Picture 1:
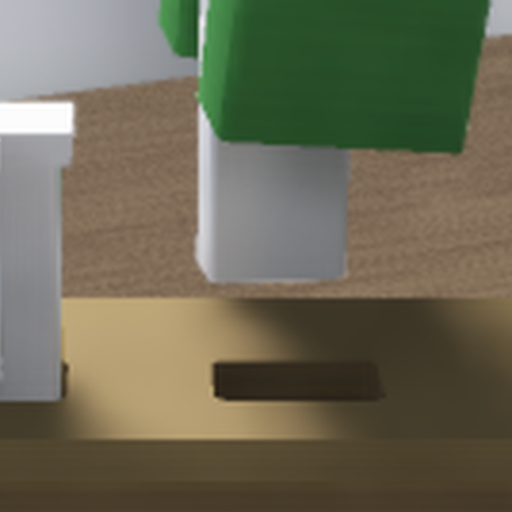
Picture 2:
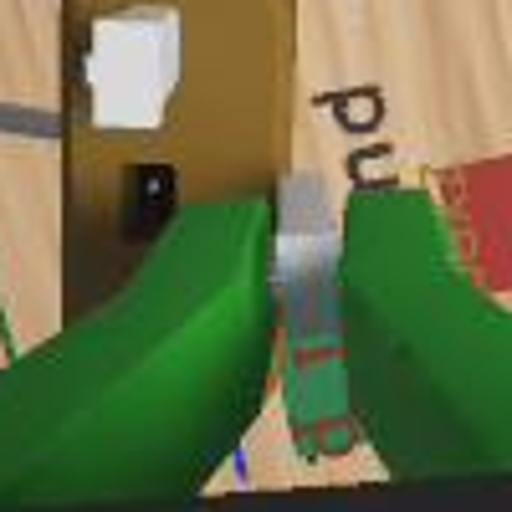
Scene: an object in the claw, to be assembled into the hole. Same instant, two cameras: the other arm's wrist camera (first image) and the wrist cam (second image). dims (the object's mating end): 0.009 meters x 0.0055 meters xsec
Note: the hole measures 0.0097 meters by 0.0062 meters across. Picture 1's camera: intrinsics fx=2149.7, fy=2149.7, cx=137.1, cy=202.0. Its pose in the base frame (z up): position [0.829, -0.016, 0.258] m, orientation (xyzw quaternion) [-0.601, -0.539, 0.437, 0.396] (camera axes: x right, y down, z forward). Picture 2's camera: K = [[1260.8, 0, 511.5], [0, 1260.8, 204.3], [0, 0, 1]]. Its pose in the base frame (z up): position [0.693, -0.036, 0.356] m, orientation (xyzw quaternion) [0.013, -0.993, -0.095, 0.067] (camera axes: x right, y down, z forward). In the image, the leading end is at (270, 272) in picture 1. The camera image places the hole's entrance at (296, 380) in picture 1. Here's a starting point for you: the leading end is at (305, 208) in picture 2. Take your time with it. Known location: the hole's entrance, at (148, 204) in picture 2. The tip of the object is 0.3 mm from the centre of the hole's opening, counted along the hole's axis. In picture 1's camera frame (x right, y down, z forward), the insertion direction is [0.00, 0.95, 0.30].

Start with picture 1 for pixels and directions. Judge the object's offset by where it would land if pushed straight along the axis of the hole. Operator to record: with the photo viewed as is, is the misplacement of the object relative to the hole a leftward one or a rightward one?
Leftward
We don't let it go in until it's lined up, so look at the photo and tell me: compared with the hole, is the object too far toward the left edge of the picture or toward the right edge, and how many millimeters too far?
Toward the left edge, 2 mm
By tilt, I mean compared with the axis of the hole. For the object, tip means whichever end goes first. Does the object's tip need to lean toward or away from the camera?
It needs to lean away from the camera.
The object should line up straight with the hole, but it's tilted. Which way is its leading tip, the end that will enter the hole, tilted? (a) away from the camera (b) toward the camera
b
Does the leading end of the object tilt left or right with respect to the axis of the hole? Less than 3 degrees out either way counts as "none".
none
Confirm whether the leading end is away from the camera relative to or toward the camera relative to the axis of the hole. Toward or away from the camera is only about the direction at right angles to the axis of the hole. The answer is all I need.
away
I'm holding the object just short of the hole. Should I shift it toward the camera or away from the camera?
I should shift it toward the camera.
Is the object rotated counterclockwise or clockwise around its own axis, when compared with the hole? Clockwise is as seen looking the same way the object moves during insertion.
counterclockwise
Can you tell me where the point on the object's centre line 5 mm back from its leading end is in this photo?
(272, 198)
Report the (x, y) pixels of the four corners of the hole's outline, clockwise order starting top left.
(210, 360), (375, 360), (387, 401), (214, 401)
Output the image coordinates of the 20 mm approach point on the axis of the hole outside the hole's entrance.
(305, 39)
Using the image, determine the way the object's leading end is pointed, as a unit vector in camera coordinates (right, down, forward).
[0.00, 0.97, 0.24]
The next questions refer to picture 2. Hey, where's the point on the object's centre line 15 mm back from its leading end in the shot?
(309, 250)
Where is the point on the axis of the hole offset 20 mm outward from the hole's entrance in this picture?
(119, 261)
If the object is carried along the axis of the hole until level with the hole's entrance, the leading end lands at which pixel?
(305, 207)
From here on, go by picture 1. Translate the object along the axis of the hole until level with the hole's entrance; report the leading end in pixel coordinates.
(270, 277)
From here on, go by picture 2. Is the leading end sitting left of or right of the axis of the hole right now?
right
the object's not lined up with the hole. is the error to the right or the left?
to the right
